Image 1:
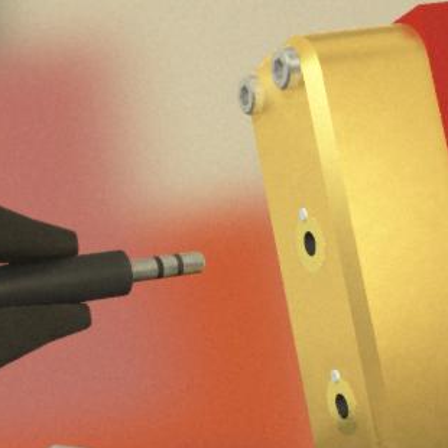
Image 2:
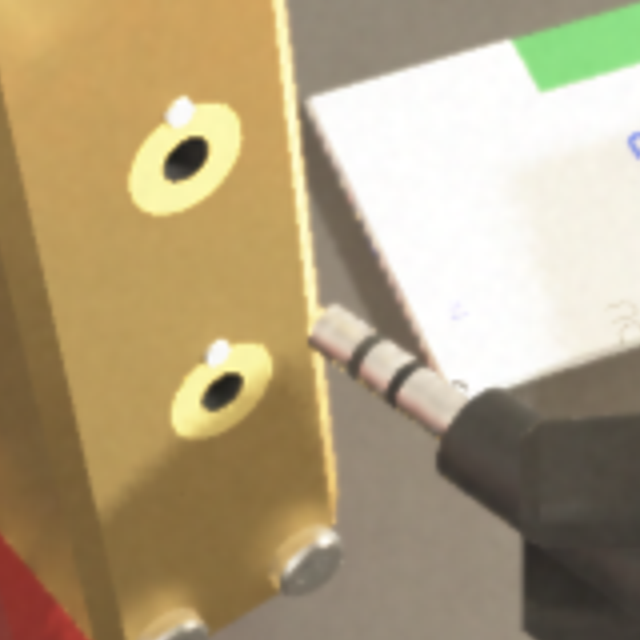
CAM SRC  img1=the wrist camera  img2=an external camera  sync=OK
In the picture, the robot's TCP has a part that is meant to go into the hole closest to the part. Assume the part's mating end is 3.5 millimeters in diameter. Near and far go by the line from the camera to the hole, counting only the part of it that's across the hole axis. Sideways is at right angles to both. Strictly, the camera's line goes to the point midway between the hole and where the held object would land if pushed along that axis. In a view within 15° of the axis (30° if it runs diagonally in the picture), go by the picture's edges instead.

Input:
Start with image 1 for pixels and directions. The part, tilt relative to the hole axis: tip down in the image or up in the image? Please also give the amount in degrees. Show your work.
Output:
Tip at (201, 261)
30 mm back along its center line: (25, 286)
If it were straight, that would be at (16, 290)
The difference has a component of 2.7 px up in the image
At about 6.66 px/mm, that's 2.7 / 6.66 = 0.4 mm
Its tail end leans asin(0.4 / 30) = 1° that way, so its tip points down in the image
=> 1 degree down
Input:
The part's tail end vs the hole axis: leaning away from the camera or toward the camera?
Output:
toward
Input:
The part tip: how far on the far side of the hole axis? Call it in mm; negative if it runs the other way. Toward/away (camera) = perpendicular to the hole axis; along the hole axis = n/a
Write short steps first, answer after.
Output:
Image 1: tip at (201, 261), hole at (310, 243)
Image 2: tip at (320, 323), hole at (185, 159)
Let g be the gap along the axis, d the offset away from image 1's camera, and s the offset downward in image 1
s ≈ 0.1 mm
In image 1 it looks 16.8 mm out along the axis: 0.89 g + 0.45 d = 16.8
In image 2 it looks -1.1 mm across the axis (right is positive): -0.88 d - 0.47 s = -1.1
Solving: g = 18.3 mm, d = 1.2 mm
=> 1.2
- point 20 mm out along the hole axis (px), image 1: (192, 262)
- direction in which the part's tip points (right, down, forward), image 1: [0.93, -0.13, 0.35]
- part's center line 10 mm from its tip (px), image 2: (428, 400)
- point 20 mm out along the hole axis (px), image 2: (350, 330)
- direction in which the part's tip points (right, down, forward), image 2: [-0.74, -0.55, 0.38]
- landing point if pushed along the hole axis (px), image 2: (171, 167)
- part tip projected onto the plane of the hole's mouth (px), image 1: (306, 245)
